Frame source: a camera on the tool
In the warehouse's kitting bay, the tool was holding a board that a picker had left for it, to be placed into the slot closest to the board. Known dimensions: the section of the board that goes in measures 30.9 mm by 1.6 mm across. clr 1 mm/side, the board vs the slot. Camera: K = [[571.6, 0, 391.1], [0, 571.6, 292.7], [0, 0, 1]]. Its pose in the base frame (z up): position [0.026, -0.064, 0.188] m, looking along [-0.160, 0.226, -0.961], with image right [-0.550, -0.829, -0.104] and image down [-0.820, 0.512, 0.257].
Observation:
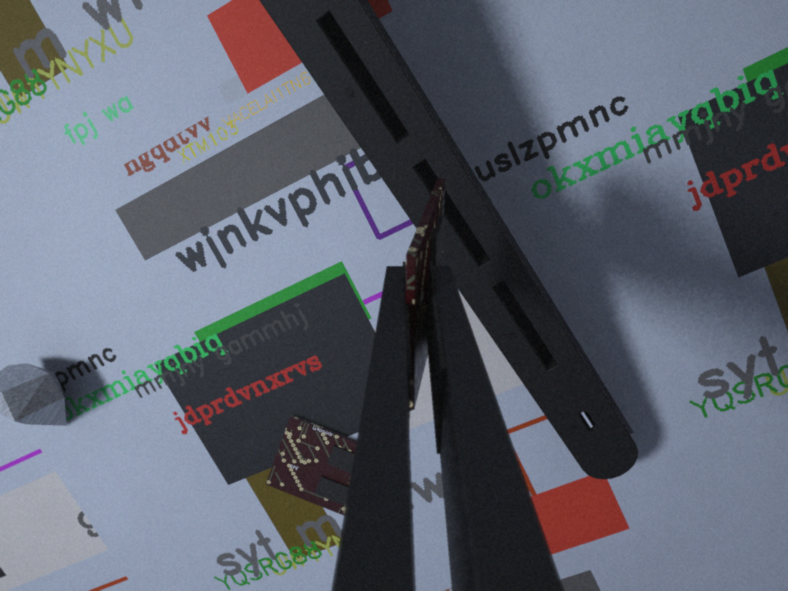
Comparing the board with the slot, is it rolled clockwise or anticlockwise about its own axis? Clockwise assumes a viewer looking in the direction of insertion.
Clockwise
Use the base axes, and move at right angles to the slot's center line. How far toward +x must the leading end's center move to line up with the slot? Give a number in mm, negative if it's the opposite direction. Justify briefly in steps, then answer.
Move to the right ≈ 5.2 mm, along [-0.26, -0.96, -0.05]
Move away from the viewer ≈ 1.0 mm, along [-0.94, 0.26, -0.20]
x: 5.2 × -0.26 + 1.0 × -0.94 = -2.3 mm
So: -2.3
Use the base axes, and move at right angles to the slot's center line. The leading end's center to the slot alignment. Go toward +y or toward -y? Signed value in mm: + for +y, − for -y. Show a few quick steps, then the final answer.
Move to the right ≈ 5.2 mm, along [-0.26, -0.96, -0.05]
Move away from the viewer ≈ 1.0 mm, along [-0.94, 0.26, -0.20]
y: 5.2 × -0.96 + 1.0 × 0.26 = -4.7 mm
So: -4.7
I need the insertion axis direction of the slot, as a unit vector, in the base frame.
[0.21, 0.00, -0.98]
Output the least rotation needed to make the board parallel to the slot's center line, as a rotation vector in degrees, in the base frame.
[12, -3, 2]
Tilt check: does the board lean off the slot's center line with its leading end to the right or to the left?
Right
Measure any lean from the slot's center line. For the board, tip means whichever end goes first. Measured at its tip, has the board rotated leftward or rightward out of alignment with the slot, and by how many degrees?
Rightward, 12°
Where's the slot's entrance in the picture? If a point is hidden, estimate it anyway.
(453, 215)
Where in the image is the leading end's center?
(439, 243)
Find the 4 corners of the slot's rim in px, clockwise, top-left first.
(413, 167), (425, 159), (490, 260), (479, 267)
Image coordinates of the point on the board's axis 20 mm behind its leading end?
(427, 282)
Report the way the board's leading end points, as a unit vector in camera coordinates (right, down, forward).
[0.19, -0.47, 0.86]
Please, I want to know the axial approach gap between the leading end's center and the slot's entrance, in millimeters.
19.0
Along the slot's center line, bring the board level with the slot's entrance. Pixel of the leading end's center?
(433, 218)
